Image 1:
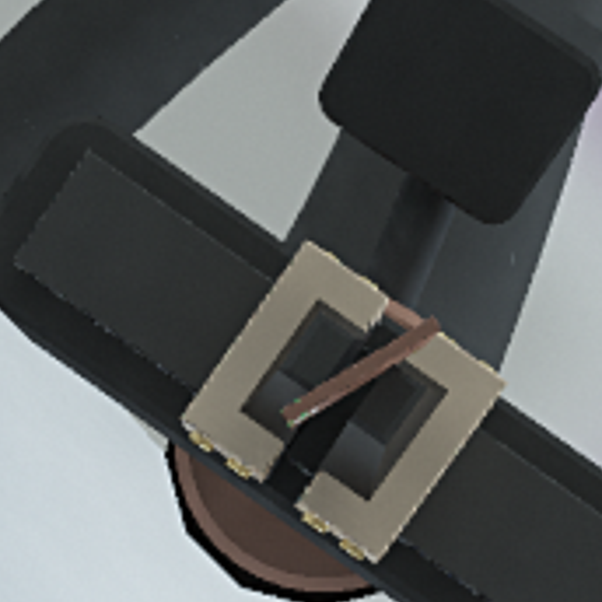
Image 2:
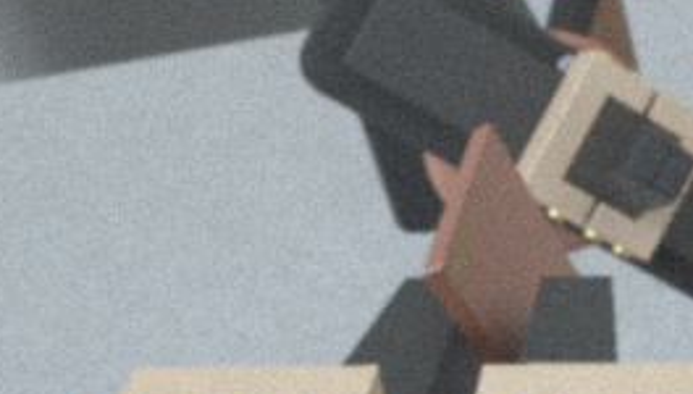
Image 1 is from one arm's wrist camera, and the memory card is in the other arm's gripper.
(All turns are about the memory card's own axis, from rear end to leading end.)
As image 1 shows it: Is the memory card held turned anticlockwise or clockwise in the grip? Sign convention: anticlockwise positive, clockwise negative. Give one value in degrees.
-24
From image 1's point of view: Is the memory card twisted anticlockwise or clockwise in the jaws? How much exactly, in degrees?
24 deg clockwise
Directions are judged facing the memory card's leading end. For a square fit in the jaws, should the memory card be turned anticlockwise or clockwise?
anticlockwise
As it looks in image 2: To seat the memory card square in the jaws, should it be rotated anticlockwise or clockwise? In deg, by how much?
24 deg clockwise
